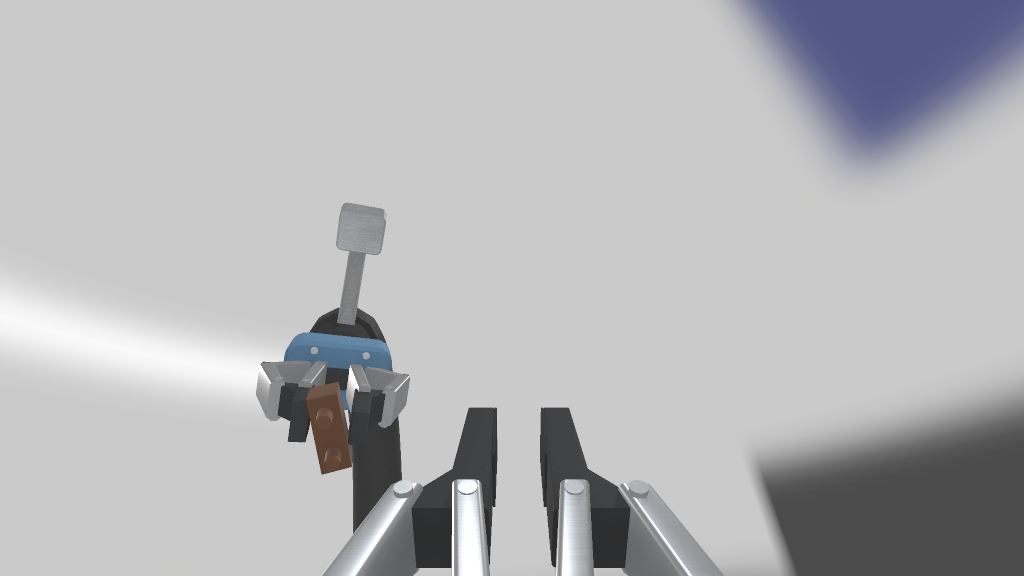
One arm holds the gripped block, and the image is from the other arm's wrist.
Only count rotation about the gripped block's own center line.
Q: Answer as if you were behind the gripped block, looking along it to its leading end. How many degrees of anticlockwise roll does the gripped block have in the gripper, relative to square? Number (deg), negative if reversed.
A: -18
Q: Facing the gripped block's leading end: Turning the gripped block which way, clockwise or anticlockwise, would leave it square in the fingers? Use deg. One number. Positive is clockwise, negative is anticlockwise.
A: 18
